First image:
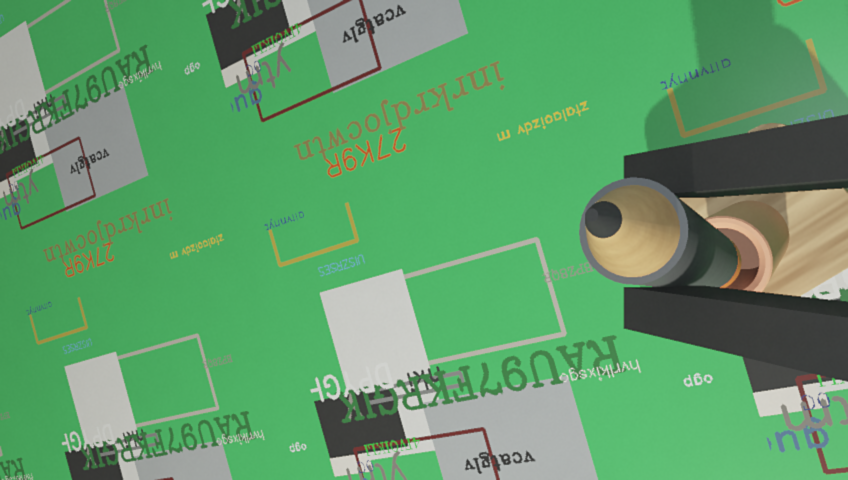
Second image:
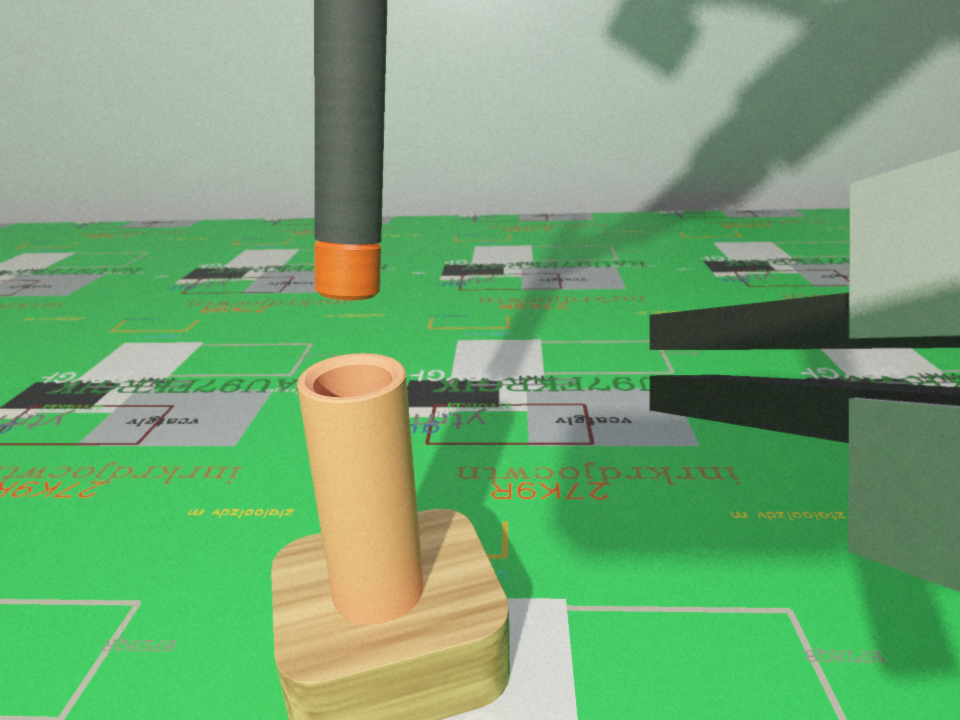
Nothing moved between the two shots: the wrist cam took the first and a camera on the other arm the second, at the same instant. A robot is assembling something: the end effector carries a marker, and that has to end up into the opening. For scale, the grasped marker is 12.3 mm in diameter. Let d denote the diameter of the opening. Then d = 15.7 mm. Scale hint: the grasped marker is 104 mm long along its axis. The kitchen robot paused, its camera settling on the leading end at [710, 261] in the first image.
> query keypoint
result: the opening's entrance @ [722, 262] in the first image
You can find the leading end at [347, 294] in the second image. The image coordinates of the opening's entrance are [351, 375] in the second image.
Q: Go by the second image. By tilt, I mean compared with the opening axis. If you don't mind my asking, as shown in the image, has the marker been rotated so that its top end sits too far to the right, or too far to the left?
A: Its top end sits 7° too far to the right.

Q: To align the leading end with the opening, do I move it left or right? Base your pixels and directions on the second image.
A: left

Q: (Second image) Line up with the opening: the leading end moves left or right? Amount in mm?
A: 1.1 mm left

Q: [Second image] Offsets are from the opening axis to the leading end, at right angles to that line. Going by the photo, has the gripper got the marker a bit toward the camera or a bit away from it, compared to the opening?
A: A bit away from the camera, 2.0 mm.

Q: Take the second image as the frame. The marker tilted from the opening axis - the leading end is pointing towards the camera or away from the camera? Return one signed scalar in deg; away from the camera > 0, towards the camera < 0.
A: -7

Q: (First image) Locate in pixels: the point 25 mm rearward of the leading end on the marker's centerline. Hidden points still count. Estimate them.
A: [696, 256]

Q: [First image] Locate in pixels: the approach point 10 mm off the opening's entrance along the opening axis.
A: [715, 268]

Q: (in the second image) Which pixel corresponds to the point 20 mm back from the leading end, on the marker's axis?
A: [348, 187]

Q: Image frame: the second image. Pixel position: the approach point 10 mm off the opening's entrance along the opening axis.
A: [346, 329]

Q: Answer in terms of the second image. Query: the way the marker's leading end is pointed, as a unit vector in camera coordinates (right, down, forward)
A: [-0.07, 0.96, 0.29]

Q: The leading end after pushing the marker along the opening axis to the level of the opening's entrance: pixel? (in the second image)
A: [356, 370]

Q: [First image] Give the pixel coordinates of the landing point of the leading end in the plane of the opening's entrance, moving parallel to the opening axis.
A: [721, 252]

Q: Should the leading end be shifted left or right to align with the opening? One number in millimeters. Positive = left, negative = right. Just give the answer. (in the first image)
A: -0.2

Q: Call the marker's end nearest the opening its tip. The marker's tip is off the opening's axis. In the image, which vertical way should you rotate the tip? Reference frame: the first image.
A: Up

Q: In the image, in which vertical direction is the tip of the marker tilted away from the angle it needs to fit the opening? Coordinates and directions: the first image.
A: Down
